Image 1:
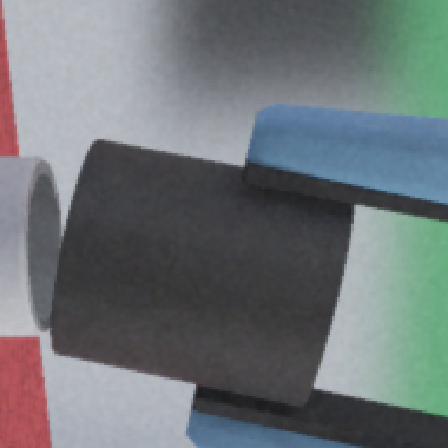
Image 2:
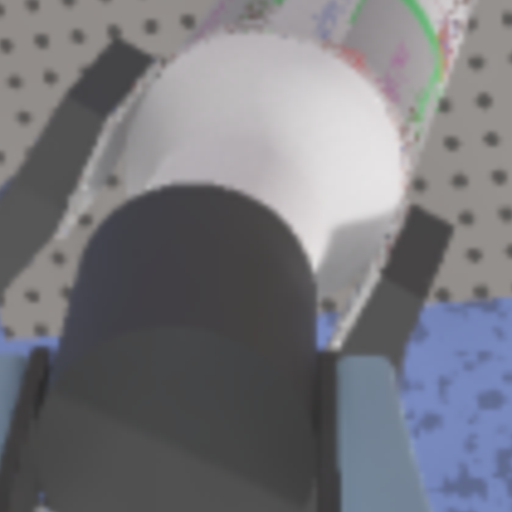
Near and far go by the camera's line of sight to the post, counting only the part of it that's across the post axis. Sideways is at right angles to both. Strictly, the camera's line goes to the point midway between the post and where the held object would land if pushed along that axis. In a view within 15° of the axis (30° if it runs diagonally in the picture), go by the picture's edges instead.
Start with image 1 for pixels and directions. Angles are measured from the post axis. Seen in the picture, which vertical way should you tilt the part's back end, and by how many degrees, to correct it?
Up, 11°
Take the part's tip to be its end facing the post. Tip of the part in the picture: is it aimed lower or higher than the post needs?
higher
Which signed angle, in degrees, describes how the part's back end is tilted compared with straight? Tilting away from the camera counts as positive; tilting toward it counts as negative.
+4°
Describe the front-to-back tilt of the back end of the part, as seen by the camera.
Leaning away from the camera
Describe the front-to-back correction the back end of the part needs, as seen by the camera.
Leaning toward the camera
